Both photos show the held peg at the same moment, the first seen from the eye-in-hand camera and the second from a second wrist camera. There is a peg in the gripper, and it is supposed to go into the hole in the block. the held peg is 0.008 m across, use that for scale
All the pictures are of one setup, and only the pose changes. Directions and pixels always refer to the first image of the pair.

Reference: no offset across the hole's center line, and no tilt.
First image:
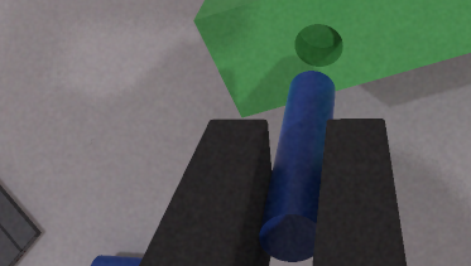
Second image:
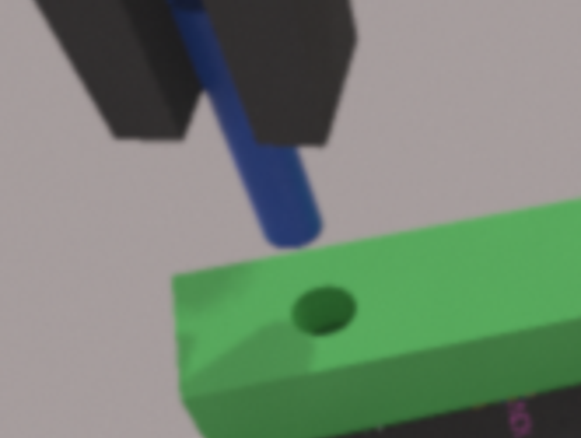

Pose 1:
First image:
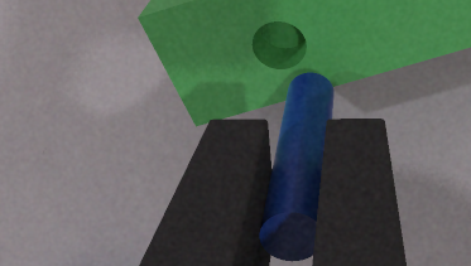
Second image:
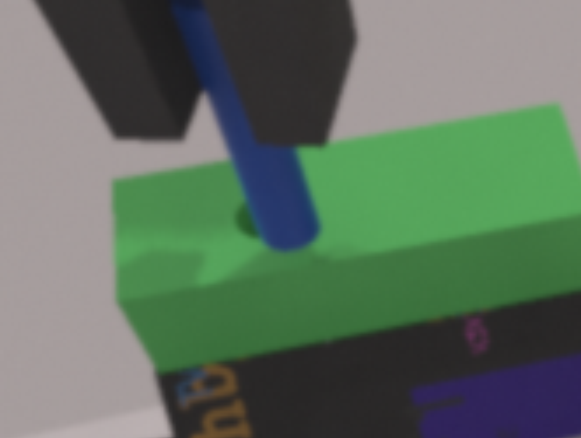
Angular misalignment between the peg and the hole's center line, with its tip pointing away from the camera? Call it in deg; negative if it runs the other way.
1
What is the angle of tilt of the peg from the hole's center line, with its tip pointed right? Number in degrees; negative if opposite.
0
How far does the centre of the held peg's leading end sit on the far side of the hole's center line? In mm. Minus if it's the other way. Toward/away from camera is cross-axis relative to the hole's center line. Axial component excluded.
5.6
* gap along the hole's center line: 4.4 mm
